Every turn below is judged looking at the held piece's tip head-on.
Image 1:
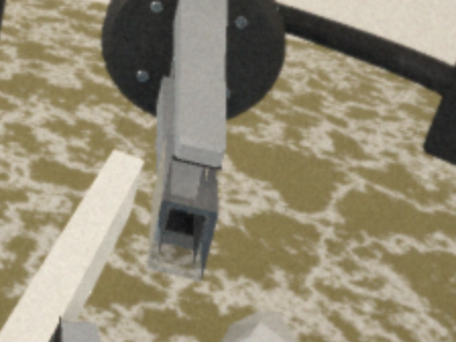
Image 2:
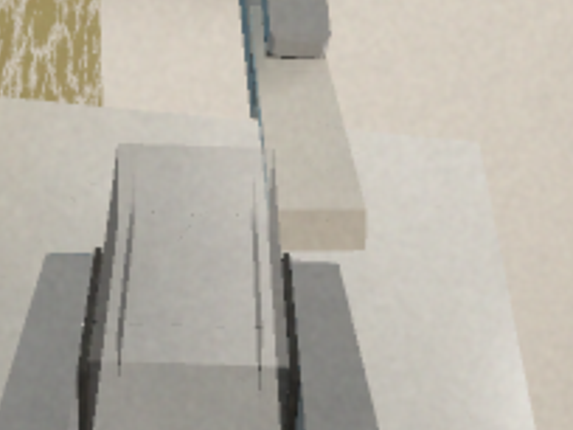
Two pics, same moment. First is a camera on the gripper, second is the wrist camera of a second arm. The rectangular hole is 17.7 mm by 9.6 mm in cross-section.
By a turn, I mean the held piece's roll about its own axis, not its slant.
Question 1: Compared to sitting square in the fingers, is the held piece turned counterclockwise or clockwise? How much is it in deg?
counterclockwise, 9 degrees
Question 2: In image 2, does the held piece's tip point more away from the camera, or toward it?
toward
